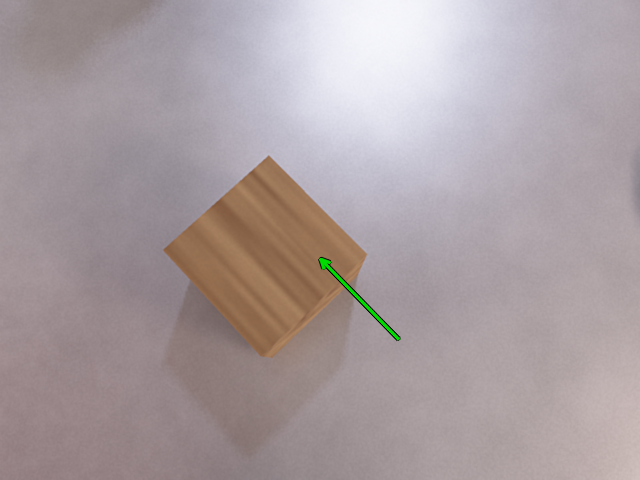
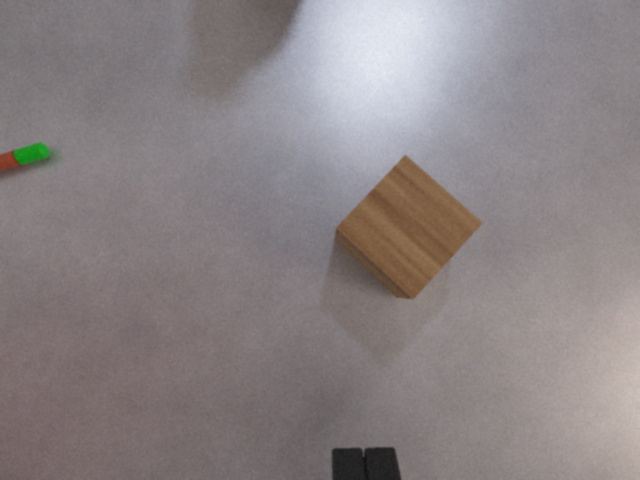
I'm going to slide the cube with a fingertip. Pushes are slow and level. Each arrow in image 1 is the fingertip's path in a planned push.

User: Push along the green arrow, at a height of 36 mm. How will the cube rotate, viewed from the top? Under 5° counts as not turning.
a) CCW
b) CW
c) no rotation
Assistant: a
